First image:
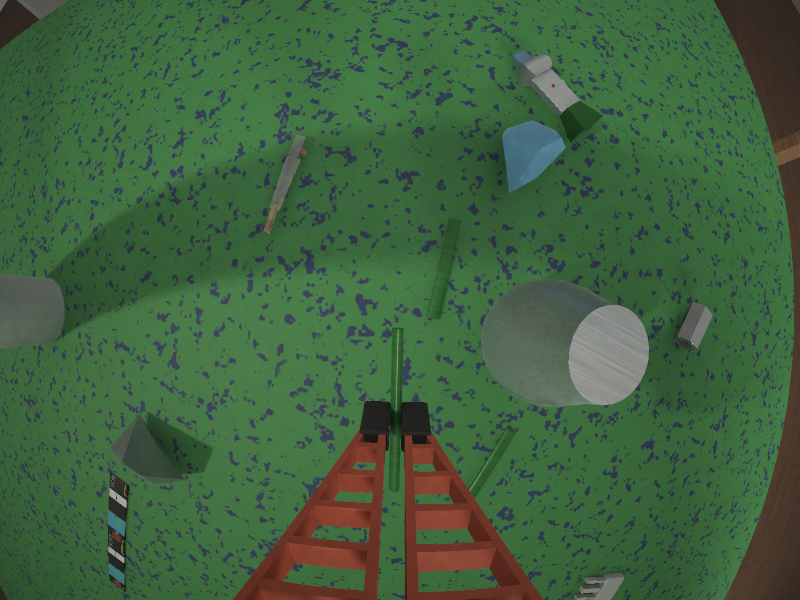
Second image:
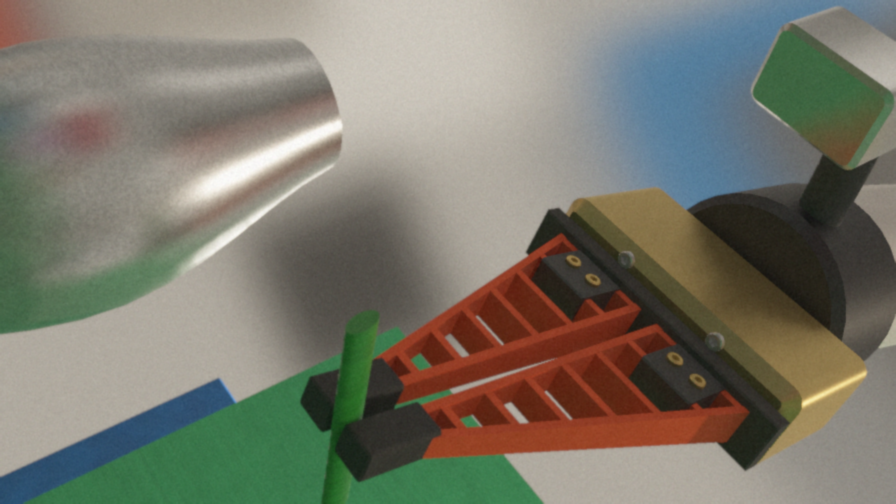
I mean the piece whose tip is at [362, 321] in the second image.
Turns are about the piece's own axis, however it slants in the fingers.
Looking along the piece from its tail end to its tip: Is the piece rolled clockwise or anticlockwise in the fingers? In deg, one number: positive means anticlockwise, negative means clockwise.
-10
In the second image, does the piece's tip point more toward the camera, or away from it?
Toward
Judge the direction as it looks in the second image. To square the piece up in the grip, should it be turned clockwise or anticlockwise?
Clockwise
